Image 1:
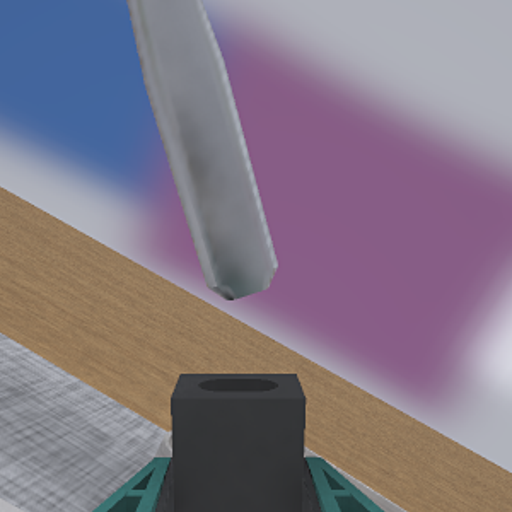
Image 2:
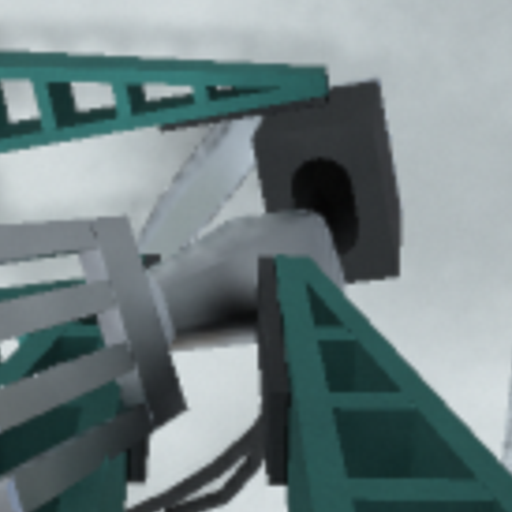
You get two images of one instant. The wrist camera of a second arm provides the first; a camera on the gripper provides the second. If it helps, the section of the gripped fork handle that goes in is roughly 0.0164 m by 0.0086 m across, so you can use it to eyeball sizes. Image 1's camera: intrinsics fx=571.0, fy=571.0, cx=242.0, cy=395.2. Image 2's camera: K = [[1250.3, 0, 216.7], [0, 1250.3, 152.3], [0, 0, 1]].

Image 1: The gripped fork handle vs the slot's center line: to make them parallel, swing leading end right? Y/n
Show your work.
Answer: Leading end at (247, 293)
50 mm back along its center line: (176, 44)
If it were straight, that would be at (248, 36)
The difference has a component of 72.0 px left
At about 5.13 px/mm, that's 72.0 / 5.13 = 14.0 mm
Its tail end leans asin(14.0 / 50) = 16° that way, so its leading end points right
Answer: no

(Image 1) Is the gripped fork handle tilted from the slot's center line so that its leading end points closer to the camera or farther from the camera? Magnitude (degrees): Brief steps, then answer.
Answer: If it were straight, the gripped fork handle would be seen about 84° from end-on
It's seen about 81° from end-on
Its tail end leans 84 - 81 = 3° closer to the camera, so its leading end points farther from the camera
Answer: farther, 3°

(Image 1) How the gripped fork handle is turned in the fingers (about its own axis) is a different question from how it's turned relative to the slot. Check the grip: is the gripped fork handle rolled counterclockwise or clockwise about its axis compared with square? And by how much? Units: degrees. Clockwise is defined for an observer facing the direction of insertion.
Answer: counterclockwise, 19°

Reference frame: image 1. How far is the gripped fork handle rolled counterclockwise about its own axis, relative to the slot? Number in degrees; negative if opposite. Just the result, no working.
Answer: 10

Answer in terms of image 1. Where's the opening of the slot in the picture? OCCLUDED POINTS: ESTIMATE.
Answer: (238, 385)

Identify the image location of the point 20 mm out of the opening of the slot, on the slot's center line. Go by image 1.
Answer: (238, 298)

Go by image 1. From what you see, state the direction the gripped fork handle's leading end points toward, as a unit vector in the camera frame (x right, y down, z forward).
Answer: [0.28, 0.91, 0.31]

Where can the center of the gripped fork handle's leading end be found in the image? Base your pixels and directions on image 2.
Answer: (314, 258)

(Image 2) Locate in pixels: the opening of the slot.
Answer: (325, 208)

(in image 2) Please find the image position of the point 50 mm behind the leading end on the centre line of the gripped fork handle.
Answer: (244, 282)

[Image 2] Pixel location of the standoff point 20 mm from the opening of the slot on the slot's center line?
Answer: (315, 244)

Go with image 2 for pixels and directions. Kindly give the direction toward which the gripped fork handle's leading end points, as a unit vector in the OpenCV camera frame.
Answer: [0.25, 0.02, 0.97]

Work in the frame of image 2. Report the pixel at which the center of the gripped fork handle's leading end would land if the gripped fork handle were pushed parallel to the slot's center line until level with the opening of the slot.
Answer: (324, 219)

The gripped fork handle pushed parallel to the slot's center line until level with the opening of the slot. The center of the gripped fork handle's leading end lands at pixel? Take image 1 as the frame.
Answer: (247, 385)

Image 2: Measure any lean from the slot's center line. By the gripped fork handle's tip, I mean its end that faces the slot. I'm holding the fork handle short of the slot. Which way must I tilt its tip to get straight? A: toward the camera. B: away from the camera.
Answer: A

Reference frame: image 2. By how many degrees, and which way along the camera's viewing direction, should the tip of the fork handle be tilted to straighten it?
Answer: 14° toward the camera
